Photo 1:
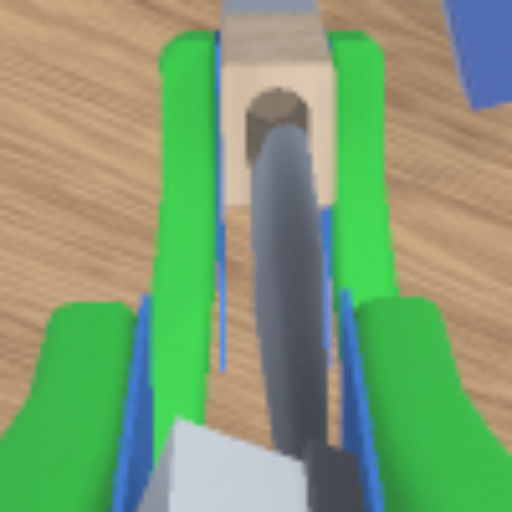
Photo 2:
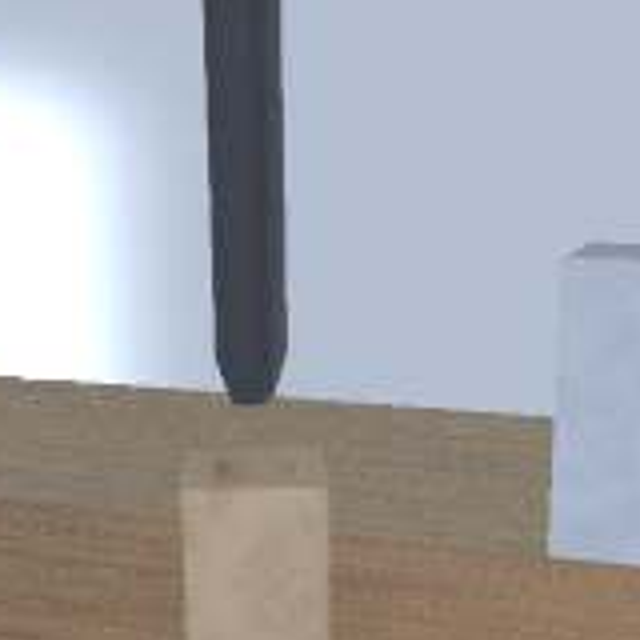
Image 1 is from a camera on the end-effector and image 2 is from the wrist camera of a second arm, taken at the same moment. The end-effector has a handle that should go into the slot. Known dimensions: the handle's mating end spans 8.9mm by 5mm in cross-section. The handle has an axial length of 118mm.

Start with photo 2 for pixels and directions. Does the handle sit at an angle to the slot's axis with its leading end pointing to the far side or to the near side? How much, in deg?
far side, 2°
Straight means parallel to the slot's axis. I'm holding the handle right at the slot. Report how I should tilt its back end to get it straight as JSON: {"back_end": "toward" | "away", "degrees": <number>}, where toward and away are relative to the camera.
{"back_end": "away", "degrees": 2}
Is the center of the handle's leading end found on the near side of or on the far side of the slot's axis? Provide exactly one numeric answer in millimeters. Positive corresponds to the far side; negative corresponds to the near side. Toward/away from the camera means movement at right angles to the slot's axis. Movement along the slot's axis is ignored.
0
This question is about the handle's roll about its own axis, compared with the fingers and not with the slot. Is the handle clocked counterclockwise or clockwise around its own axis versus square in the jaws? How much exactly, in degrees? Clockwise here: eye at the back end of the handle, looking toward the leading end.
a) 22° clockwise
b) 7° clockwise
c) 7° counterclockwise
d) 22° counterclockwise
a
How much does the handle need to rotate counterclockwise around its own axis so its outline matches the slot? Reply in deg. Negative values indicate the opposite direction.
+22
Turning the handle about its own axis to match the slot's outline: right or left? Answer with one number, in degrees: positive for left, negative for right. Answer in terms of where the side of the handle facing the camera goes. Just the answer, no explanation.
-22
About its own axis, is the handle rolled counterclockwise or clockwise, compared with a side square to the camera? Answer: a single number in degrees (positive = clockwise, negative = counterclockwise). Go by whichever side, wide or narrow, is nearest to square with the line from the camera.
+22
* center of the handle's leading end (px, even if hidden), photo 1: (279, 152)
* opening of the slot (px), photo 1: (278, 136)
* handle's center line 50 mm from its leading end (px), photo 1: (290, 303)
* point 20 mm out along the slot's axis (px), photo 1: (283, 179)
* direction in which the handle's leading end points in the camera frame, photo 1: [-0.07, -0.24, 0.97]
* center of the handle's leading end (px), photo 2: (253, 399)
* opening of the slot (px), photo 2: (254, 468)
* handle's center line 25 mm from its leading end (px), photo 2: (245, 106)
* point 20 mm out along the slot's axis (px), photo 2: (250, 242)
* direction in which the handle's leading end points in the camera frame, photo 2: [0.02, 0.94, 0.33]
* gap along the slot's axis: 6 mm
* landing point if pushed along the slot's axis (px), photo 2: (254, 469)
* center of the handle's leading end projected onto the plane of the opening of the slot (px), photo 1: (278, 139)
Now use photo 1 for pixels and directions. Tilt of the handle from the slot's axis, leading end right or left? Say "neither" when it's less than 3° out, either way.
neither
